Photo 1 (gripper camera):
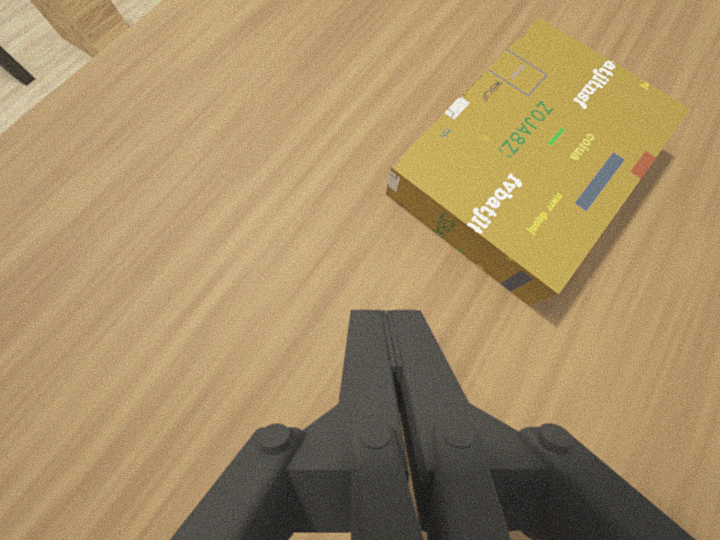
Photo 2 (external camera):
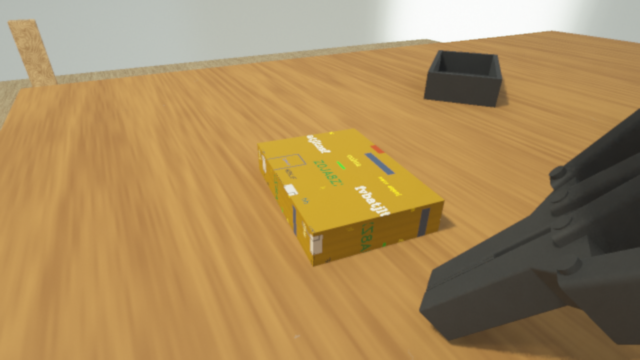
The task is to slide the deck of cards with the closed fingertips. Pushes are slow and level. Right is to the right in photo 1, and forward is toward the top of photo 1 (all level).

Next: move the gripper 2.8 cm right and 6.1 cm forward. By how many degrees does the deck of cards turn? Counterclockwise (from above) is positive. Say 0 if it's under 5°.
-19

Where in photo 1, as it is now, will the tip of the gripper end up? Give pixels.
(463, 154)

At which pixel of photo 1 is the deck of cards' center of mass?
(533, 152)

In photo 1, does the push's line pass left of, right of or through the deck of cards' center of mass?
Left of it
